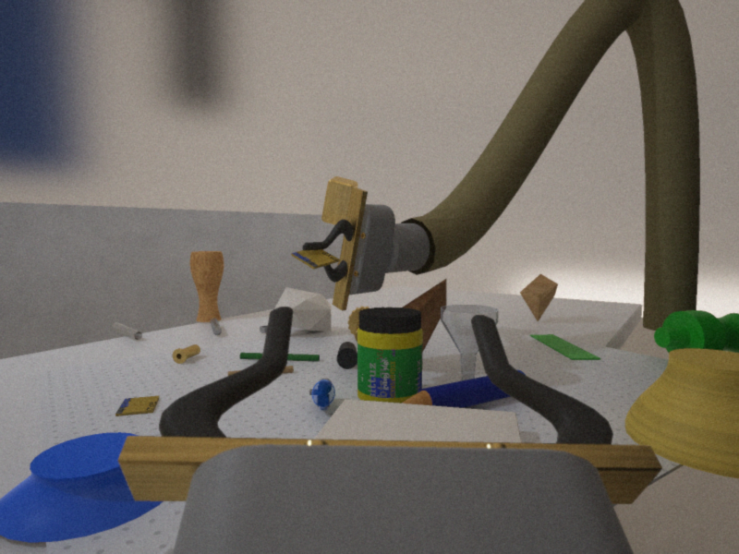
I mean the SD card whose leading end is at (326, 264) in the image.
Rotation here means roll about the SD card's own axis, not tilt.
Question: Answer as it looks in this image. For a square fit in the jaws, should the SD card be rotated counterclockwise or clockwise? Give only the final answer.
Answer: clockwise

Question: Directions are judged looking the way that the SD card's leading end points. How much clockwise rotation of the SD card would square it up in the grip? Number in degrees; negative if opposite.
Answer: -12
